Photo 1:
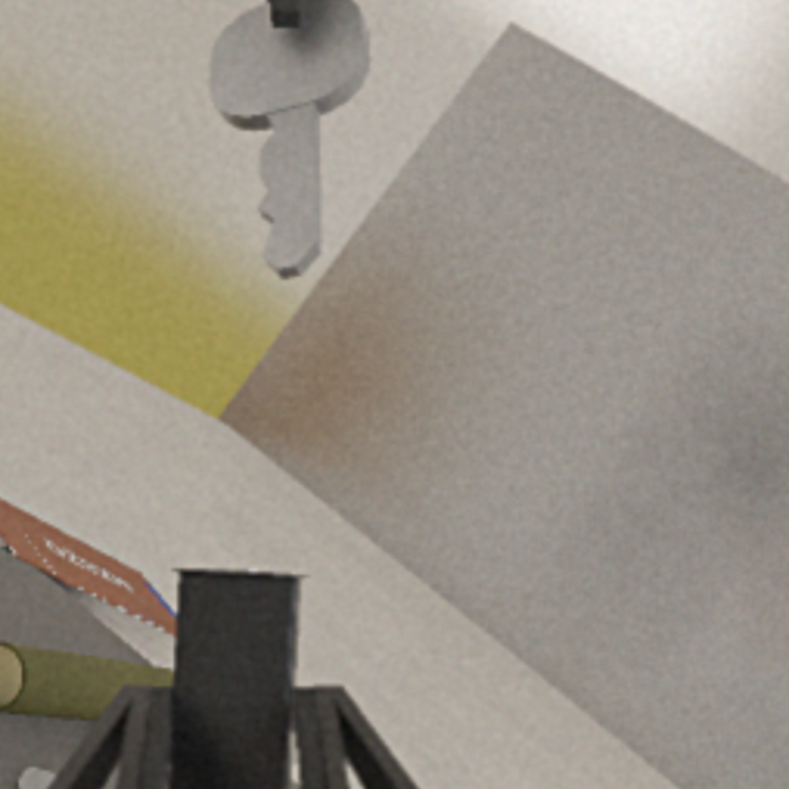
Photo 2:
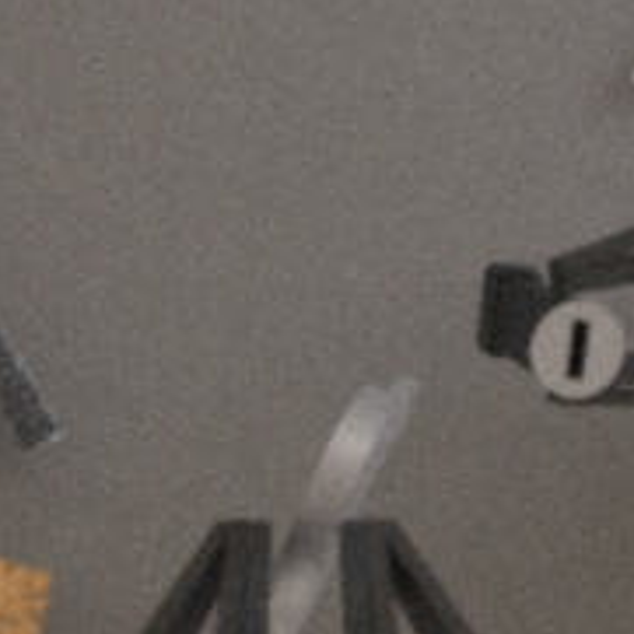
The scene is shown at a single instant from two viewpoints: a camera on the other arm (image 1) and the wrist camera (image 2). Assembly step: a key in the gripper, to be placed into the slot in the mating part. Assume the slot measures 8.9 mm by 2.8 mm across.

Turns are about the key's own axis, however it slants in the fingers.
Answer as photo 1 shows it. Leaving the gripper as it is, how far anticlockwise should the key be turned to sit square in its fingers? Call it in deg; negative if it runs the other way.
-22

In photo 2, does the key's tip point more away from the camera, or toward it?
Away
